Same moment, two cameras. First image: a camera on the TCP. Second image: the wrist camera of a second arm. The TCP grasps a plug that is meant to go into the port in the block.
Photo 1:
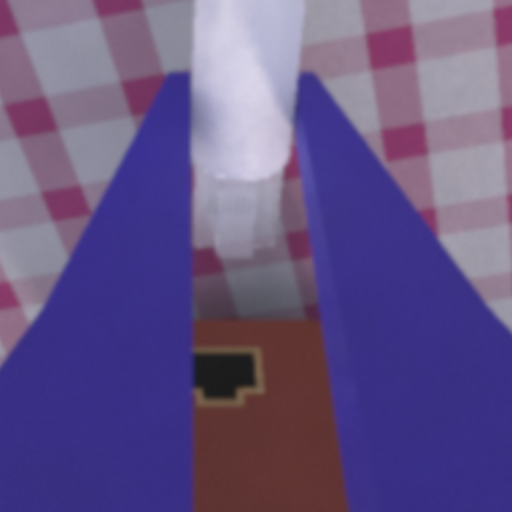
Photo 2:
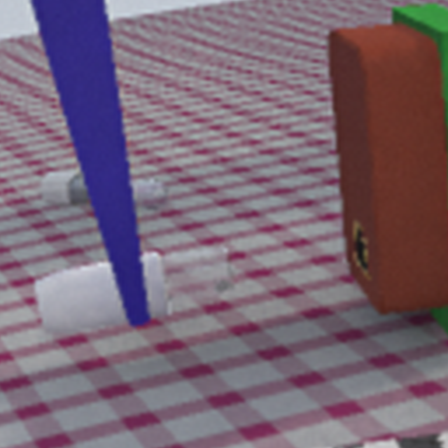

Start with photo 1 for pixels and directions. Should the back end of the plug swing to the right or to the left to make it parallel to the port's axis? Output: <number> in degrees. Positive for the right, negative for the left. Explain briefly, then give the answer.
Tip at (233, 232)
30 mm back along its center line: (245, 57)
If it were straight, that would be at (241, 64)
The difference has a component of 4.5 px to the right
At about 7.72 px/mm, that's 4.5 / 7.72 = 0.6 mm
Its back end leans asin(0.6 / 30) = 1° that way, so its tip points to the left
Final answer: -1
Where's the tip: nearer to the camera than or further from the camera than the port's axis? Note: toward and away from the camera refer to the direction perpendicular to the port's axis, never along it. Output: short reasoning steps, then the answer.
Photo 1: tip at (233, 232), port at (218, 370)
Photo 2: tip at (230, 270), port at (360, 251)
Let g be the gap along the axis, d the offset away from photo 1's camera, and s the offset to the right in photo 1
s ≈ 1.3 mm
In photo 1 it looks 19.1 mm out along the axis: 0.61 g + 0.79 d = 19.1
In photo 2 it looks 29.8 mm out along the axis: 0.98 g + 0.07 d + 0.16 s = 29.8
Solving: g = 30.1 mm, d = 0.9 mm
Final answer: Further
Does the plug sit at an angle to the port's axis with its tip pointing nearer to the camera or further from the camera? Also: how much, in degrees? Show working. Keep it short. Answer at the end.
If it were straight, the plug would be seen about 45° from end-on
It's seen about 48° from end-on
Its back end leans 48 - 45 = 3° further from the camera, so its tip points nearer to the camera
Final answer: Nearer, 3°
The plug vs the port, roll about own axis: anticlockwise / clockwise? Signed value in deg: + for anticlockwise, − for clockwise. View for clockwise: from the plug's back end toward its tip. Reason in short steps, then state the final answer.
Across its tip, its midline runs from (193, 231) to (273, 233)
Matched to the port, that would run from (193, 231) to (272, 232)
So it's rolled about 1° clockwise
Final answer: -1
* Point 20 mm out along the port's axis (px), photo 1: (222, 284)
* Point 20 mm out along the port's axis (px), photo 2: (274, 262)
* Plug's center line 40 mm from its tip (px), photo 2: (57, 304)
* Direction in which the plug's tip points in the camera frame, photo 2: [0.98, -0.19, -0.01]
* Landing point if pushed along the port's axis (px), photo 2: (360, 253)
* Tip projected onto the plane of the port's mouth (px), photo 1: (227, 365)
